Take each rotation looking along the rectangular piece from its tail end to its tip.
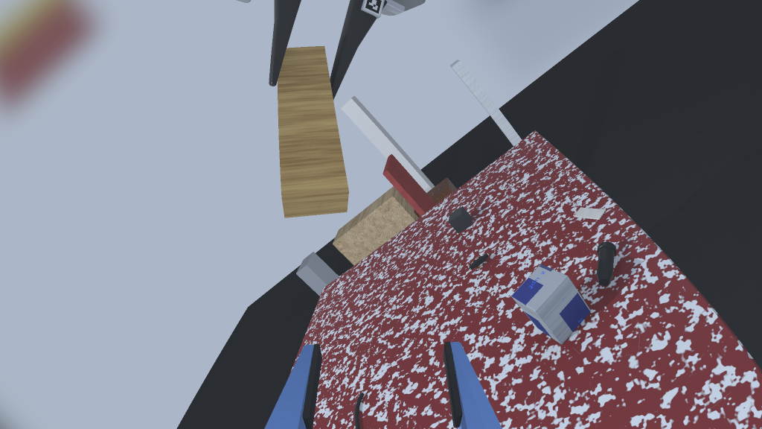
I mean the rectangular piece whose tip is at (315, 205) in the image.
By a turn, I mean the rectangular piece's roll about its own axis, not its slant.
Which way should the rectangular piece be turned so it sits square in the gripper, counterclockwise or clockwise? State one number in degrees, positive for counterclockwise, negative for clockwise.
27
